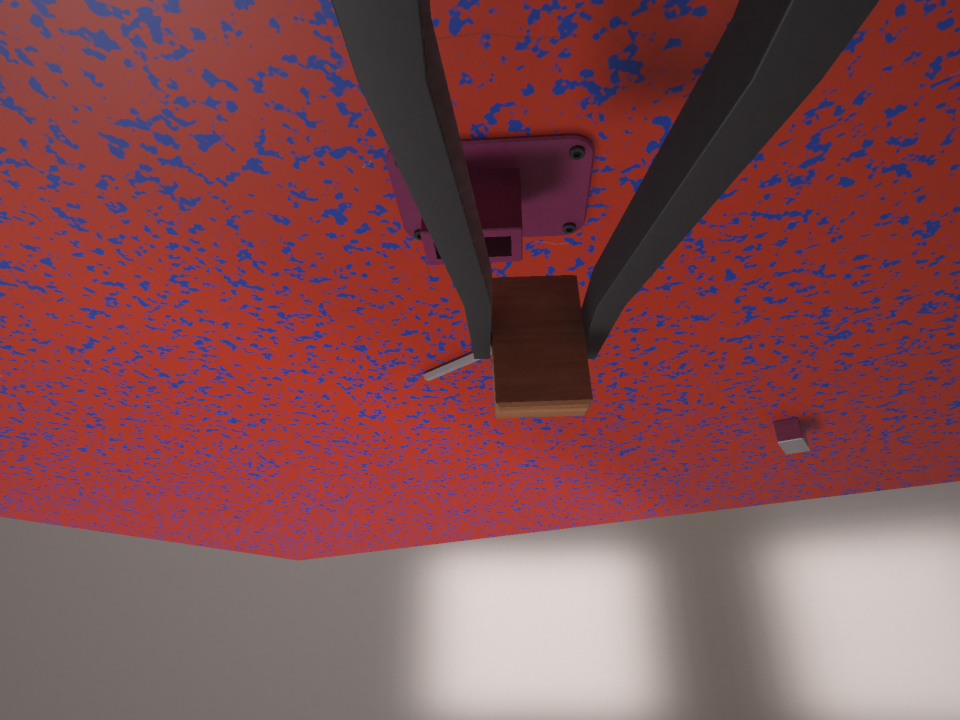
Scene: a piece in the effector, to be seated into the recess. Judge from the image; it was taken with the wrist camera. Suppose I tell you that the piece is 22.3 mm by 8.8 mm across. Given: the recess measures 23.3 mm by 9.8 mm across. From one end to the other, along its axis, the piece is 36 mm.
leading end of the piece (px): (531, 284)
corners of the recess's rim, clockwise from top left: (432, 239), (511, 236), (511, 256), (437, 259)
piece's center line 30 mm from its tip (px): (540, 389)
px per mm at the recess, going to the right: 3.3
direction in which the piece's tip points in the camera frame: [-0.04, -0.90, 0.44]
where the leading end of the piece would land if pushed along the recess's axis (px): (527, 210)
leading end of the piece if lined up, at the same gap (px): (472, 316)
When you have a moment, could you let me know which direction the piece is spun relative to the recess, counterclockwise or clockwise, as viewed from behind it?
Clockwise
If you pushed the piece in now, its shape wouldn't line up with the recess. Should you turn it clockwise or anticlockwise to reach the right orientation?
Turn it anticlockwise.
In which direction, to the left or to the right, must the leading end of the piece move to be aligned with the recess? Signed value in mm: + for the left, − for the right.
16.1
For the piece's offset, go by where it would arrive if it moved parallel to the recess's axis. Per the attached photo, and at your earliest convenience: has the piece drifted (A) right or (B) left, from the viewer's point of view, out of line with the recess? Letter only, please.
A
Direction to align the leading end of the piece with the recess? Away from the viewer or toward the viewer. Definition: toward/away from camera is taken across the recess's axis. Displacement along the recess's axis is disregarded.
away
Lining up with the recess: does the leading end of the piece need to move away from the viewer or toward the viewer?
away
